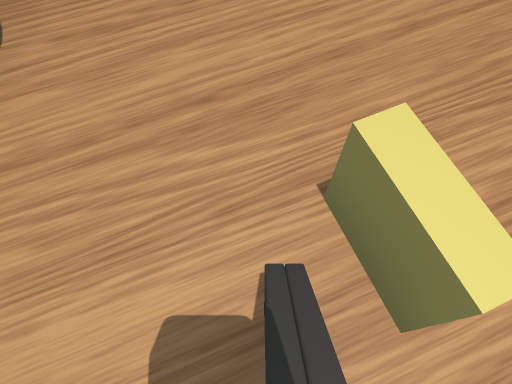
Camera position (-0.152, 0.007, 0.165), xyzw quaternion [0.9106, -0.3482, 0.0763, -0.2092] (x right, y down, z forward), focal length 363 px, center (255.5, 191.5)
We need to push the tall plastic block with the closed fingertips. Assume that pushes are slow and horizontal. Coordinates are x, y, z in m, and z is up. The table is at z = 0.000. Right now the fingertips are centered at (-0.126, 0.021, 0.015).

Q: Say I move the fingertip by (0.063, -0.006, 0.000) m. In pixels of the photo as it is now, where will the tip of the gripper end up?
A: (394, 202)

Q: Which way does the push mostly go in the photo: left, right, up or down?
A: right

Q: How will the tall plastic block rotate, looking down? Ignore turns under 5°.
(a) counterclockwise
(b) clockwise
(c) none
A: b

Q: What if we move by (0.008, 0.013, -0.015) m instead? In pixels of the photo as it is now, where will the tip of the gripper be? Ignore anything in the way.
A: (274, 260)
